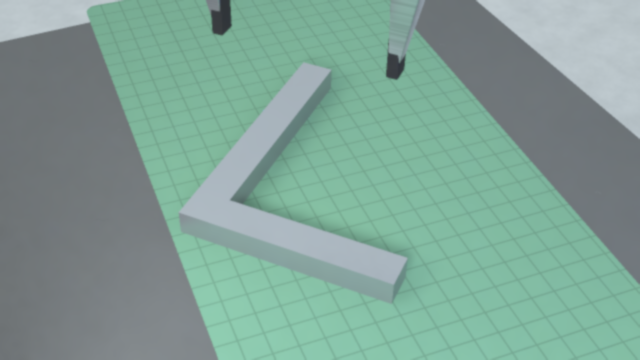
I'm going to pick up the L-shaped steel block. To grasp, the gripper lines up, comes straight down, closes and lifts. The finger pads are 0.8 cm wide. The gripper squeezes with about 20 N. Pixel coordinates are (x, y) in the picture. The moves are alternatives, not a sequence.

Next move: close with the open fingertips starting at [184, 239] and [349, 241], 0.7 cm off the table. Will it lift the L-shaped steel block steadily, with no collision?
No

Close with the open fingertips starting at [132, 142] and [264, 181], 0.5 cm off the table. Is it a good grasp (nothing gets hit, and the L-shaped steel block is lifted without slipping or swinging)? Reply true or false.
true

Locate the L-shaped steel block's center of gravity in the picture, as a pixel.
[279, 182]
